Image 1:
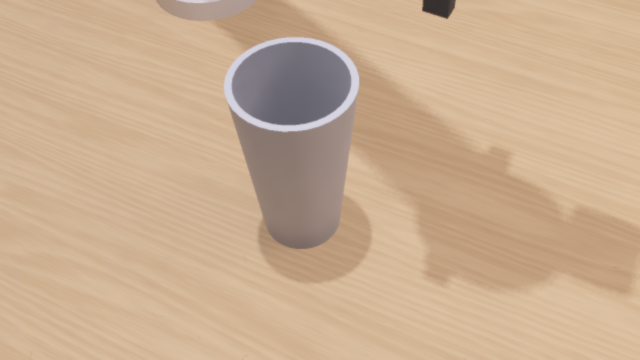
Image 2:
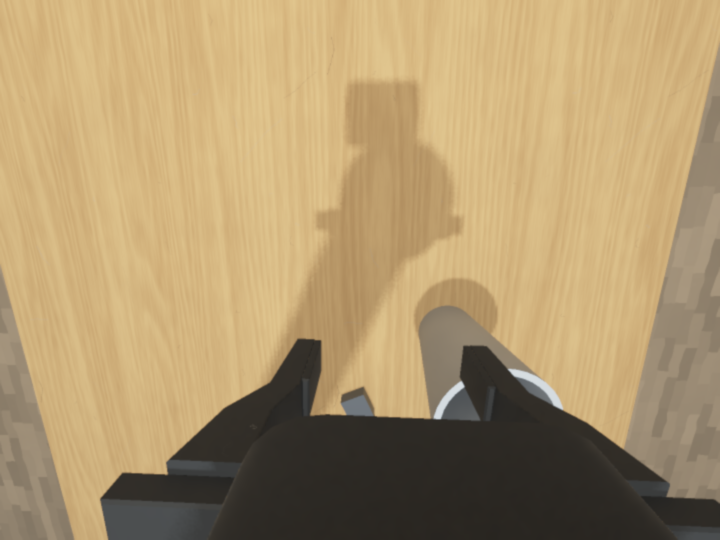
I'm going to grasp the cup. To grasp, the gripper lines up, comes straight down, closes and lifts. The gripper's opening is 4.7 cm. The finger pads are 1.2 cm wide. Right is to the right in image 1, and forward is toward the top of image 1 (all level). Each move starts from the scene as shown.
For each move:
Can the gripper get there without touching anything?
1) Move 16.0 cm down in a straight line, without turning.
No.
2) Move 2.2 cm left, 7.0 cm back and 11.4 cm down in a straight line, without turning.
Yes.
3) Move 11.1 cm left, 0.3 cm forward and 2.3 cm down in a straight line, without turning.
Yes.
